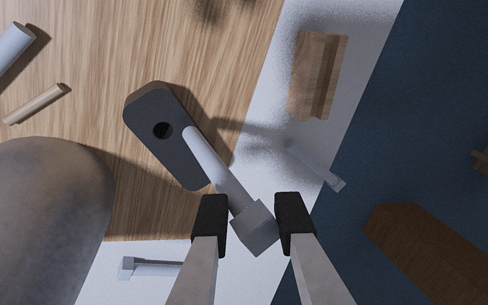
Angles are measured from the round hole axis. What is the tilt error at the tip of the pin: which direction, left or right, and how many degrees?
Left, 7°

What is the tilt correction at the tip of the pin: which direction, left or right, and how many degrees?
Right, 7°

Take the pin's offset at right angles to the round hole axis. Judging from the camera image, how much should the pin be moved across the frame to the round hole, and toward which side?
13.4 mm toward the left

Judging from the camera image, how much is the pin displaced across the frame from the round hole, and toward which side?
13.4 mm toward the right
